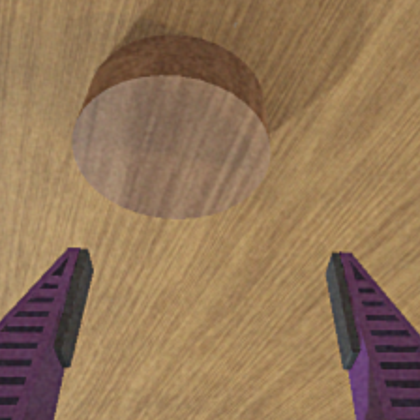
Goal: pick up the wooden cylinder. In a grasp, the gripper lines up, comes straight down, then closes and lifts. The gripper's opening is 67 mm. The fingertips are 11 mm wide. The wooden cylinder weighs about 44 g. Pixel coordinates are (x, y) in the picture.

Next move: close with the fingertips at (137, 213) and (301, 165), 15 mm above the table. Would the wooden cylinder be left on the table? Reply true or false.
true
